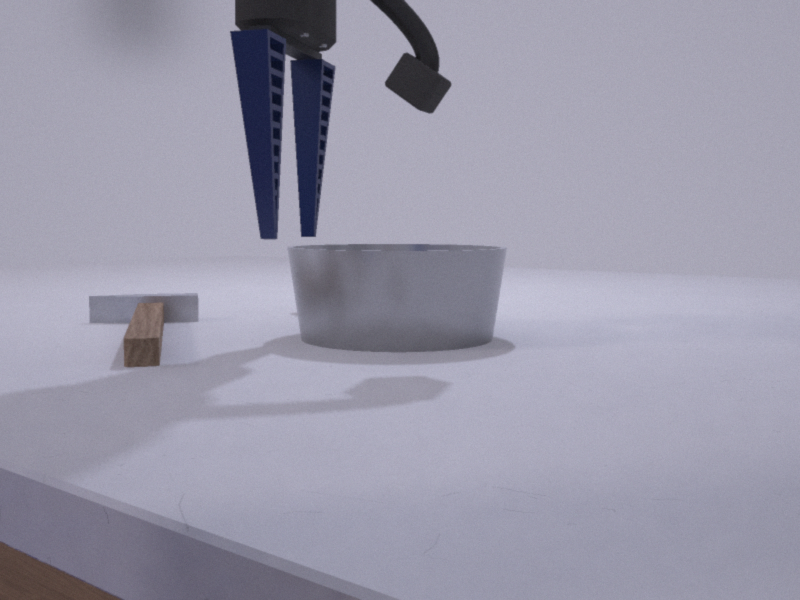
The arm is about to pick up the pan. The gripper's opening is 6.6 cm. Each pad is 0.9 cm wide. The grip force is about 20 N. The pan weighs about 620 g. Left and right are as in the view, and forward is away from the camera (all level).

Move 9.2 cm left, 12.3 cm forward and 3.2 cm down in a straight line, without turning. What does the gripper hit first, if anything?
Nothing
